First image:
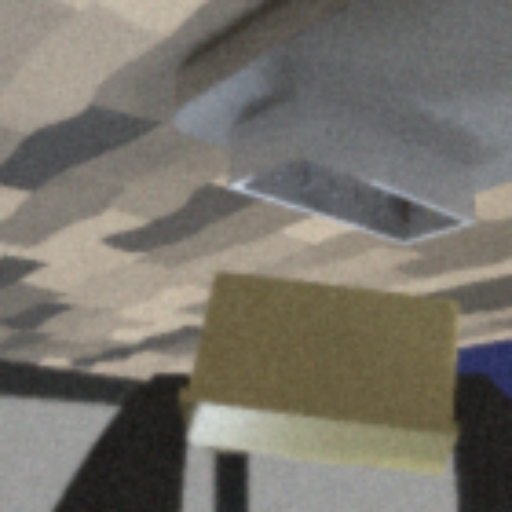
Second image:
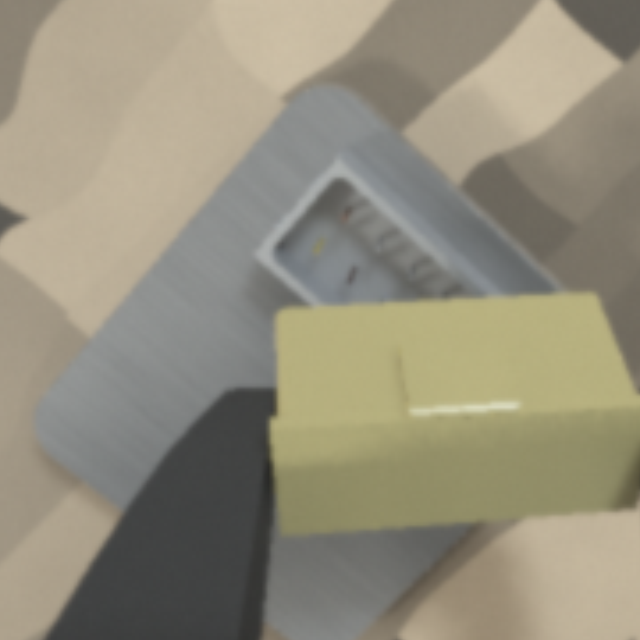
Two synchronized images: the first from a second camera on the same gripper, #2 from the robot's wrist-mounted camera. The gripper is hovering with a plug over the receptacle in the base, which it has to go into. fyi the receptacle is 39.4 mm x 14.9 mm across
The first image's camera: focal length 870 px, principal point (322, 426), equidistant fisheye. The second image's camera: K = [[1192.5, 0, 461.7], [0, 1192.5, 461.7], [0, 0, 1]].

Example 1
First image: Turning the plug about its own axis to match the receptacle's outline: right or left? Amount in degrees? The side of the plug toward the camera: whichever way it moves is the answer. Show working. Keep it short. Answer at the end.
Across its leading end, its midline runs from (217, 295) to (454, 324)
Matched to the receptacle, that would run from (244, 250) to (413, 360)
So it's rolled about 43° left
=> 43° right
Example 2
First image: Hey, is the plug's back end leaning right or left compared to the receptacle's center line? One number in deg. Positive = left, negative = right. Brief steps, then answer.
Leading end at (335, 308)
20 mm back along its center line: (319, 418)
If it were straight, that would be at (335, 431)
The difference has a component of 15.5 px left
At about 6.44 px/mm, that's 15.5 / 6.44 = 2.4 mm
Its back end leans asin(2.4 / 20) = 7° that way, so its leading end points right
=> 7
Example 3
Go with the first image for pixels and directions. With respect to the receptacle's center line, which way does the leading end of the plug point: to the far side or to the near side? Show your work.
If it were straight, the plug would be seen about 75° from end-on
It's seen about 57° from end-on
Its back end leans 75 - 57 = 18° to the near side, so its leading end points to the far side
=> far side
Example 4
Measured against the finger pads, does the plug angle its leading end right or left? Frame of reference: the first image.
right
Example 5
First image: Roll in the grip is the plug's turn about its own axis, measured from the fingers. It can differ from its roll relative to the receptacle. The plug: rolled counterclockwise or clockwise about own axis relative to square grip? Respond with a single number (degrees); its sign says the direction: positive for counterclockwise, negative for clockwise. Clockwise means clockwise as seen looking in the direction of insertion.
-1
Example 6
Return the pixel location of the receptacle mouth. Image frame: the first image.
(359, 204)
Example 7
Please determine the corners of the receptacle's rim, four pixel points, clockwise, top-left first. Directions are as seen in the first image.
(238, 187), (300, 157), (466, 222), (404, 241)
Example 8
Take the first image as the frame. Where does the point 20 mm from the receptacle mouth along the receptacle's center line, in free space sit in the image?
(360, 319)
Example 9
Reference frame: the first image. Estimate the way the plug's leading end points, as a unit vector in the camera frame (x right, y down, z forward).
[0.13, -0.90, 0.43]
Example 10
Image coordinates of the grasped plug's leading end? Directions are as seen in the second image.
(438, 348)
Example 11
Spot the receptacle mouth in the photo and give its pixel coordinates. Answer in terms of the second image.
(411, 311)
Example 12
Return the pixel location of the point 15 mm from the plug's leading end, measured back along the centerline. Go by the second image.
(453, 423)
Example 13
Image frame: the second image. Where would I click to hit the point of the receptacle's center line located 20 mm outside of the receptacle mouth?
(405, 353)
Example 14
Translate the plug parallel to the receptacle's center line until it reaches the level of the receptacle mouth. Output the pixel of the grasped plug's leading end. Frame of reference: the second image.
(441, 311)
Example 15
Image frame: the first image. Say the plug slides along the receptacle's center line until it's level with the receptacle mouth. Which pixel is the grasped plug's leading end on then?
(335, 204)
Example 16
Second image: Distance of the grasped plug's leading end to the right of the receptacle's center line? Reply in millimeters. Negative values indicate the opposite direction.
4.0
